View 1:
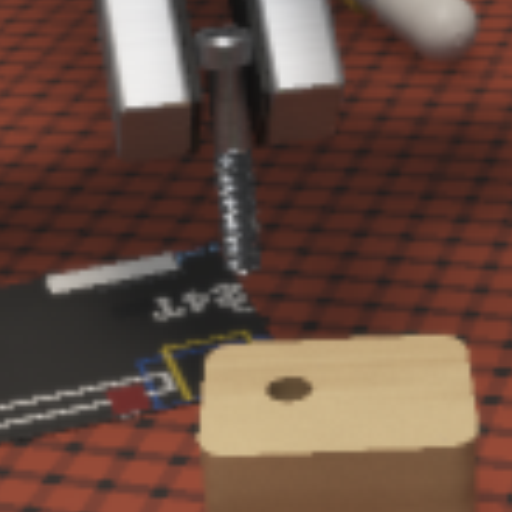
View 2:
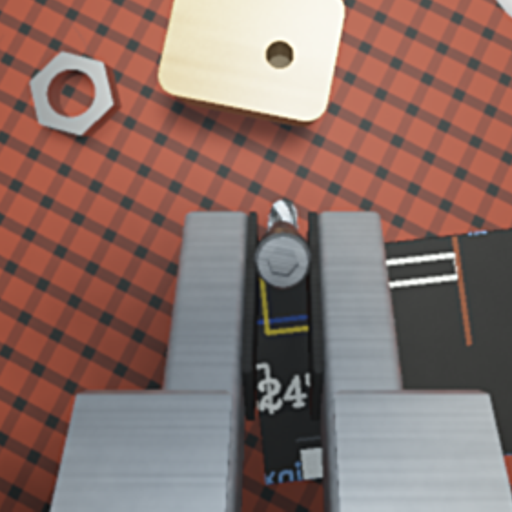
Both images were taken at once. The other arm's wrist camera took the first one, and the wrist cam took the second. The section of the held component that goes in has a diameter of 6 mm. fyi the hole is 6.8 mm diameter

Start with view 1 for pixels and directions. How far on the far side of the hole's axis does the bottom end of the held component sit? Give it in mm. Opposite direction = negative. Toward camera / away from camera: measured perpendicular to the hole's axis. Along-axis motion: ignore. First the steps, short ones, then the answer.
Leading end at (243, 266), hole at (289, 389)
Gap along the axis ≈ 1.8 mm
Pushed straight in, it lands at (244, 276)
Its miss has a component of 115.1 px to the far side
Scale that way ≈ 3.29 px/mm
Offset = 115.1 / 3.29 = 35.0 mm
Answer: 35.0

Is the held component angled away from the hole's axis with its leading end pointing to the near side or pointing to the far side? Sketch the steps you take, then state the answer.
If it were straight, the held component would be seen about 62° from end-on
It's seen about 70° from end-on
Its tail end leans 70 - 62 = 8° to the far side, so its leading end points to the near side
Answer: near side
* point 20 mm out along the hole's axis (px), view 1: (281, 265)
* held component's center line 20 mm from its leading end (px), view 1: (232, 144)
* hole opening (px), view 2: (279, 54)
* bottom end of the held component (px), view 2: (282, 213)
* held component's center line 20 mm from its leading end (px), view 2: (282, 236)
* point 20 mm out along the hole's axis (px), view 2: (280, 38)
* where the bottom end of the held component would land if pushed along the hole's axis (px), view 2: (282, 213)

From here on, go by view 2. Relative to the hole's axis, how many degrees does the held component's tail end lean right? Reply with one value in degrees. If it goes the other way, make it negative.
0

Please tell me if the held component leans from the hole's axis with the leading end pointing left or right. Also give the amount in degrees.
0°
